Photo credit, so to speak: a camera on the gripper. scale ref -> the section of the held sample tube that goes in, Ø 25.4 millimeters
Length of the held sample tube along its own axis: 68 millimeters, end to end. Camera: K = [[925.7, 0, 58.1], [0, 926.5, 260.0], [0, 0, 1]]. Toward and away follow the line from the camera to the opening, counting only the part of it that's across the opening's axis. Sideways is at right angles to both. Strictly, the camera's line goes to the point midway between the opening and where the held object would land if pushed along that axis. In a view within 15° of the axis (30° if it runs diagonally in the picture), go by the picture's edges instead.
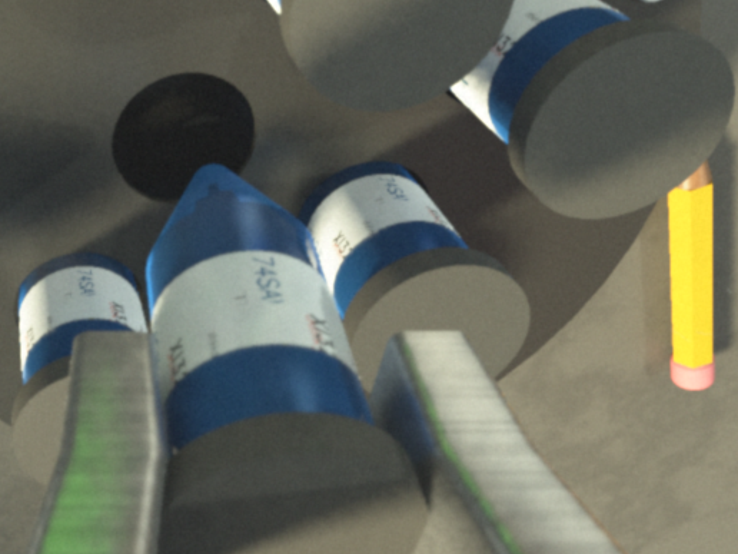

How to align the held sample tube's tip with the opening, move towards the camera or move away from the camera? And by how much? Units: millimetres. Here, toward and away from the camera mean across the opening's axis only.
Away, 3 mm
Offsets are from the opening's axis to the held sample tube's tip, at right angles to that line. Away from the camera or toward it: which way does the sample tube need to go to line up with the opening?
away
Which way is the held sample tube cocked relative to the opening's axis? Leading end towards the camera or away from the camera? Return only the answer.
Towards
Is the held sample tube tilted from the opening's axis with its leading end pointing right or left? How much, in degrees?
Right, 6.4°
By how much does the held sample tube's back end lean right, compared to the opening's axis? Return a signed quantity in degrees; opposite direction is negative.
-6.4
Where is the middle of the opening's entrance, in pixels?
(184, 141)
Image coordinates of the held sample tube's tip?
(212, 179)
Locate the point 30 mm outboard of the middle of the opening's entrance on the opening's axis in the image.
(217, 224)
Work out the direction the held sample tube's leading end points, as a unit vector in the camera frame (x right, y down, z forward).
[0.00, -0.65, 0.76]
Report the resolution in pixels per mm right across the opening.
5.4
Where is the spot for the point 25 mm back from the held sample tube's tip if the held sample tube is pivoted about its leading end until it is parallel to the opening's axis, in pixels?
(247, 263)
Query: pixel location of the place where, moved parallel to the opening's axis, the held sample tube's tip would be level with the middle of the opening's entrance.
(188, 123)
